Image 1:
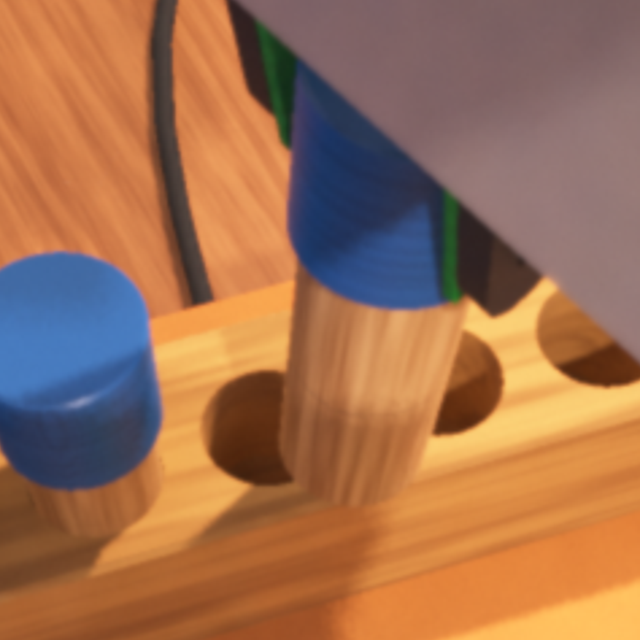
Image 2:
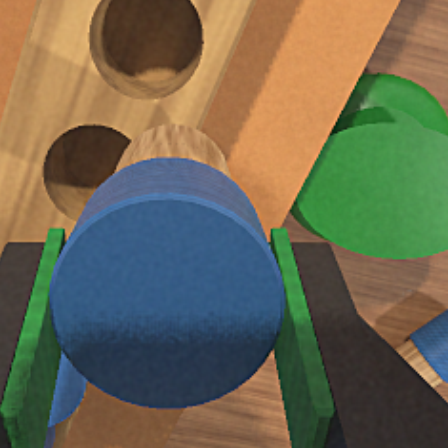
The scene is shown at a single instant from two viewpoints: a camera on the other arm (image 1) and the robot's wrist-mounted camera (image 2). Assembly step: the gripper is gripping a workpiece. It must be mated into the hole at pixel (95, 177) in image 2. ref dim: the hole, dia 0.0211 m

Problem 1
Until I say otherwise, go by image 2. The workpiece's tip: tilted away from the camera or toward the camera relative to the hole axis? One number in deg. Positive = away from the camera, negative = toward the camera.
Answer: 4
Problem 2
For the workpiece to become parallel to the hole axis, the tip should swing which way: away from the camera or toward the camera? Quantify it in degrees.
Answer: 4° toward
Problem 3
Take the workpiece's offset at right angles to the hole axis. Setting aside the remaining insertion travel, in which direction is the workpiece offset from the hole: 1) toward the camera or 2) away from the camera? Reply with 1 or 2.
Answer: 1
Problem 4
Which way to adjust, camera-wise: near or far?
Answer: Far.
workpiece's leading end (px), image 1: [352, 443]
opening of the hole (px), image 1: [267, 427]
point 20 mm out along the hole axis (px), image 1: [267, 340]
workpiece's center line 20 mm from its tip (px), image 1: [371, 345]
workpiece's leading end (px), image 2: [172, 181]
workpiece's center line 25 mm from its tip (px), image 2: [170, 220]
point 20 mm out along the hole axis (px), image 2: [80, 210]
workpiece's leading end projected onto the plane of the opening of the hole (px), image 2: [173, 165]
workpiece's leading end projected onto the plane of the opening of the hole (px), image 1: [347, 485]
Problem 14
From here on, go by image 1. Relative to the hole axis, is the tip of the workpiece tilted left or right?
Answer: left
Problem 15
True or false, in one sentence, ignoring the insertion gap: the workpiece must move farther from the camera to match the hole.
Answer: True, it must move farther from the camera.
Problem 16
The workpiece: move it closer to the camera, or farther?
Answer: Farther
